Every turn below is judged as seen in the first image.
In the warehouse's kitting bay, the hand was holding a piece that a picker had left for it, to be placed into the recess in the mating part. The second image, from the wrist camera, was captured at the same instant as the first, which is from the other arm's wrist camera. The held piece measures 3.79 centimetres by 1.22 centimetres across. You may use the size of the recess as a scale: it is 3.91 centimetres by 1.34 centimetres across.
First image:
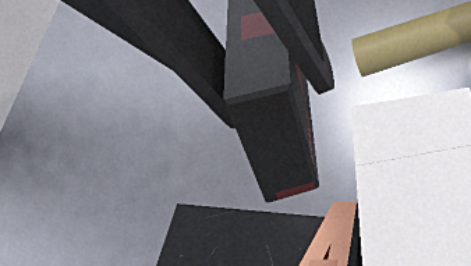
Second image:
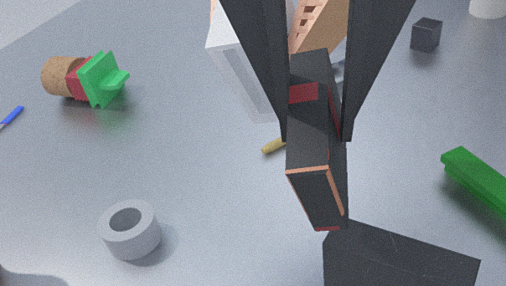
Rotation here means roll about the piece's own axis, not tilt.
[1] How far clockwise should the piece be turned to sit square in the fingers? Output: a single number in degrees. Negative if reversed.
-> -12

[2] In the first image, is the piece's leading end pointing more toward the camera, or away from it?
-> Toward

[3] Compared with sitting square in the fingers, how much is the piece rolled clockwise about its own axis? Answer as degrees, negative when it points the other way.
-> 12
